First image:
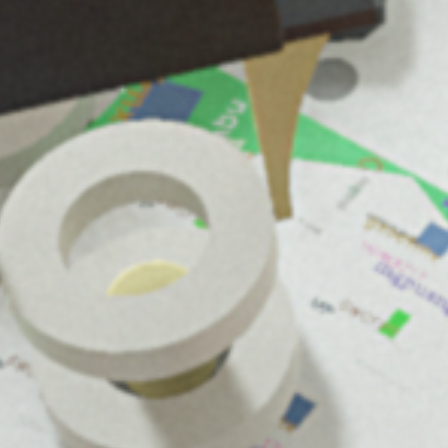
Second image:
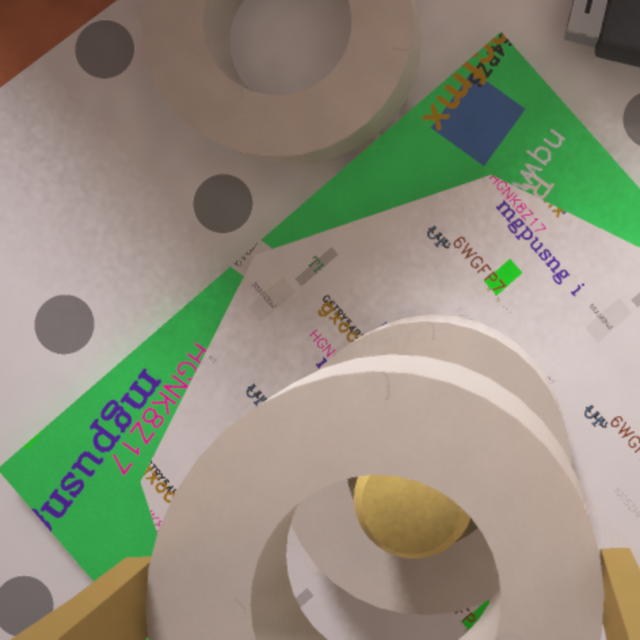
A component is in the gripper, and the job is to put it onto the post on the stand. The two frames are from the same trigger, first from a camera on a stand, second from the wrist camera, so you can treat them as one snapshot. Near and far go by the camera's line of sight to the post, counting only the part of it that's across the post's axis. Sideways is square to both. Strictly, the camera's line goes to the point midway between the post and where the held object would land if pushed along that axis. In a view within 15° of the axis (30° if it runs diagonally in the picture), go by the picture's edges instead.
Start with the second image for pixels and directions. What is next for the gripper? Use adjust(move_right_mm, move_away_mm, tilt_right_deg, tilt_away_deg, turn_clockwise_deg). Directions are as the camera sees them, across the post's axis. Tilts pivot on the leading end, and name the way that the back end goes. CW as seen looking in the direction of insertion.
adjust(-0.3, -1.0, 0, 0, 0)
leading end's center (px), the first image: (141, 263)
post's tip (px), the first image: (151, 296)
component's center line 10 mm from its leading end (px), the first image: (134, 237)
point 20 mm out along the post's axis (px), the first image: (137, 245)
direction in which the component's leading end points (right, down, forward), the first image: [0.15, 0.65, 0.74]
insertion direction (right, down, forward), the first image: [0.16, 0.65, 0.74]
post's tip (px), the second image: (412, 502)
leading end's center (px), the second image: (394, 552)
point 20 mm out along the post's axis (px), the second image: (387, 566)
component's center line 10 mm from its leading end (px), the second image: (379, 592)
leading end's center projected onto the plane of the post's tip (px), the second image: (411, 508)
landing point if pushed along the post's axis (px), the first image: (151, 300)
